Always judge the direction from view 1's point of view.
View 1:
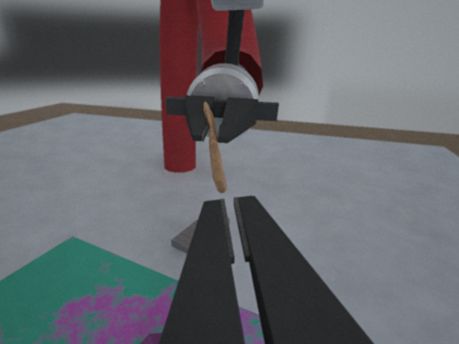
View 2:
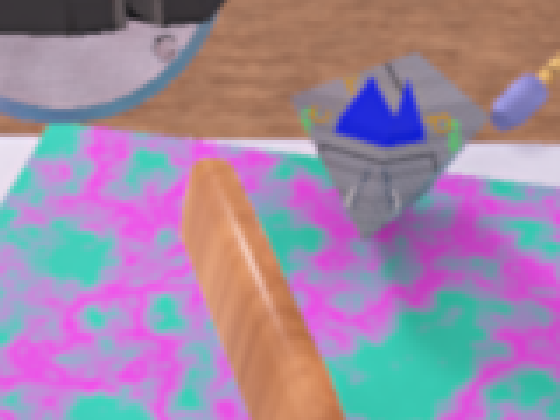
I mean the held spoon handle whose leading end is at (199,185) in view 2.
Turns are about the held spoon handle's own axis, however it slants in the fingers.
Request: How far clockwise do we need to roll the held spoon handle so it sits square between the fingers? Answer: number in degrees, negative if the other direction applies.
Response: +20

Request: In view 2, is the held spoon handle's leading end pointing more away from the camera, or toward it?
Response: away
